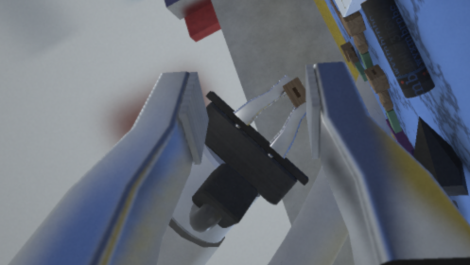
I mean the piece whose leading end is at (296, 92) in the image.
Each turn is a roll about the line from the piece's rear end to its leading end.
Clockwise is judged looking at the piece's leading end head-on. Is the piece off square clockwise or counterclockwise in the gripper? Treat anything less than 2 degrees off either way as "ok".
clockwise
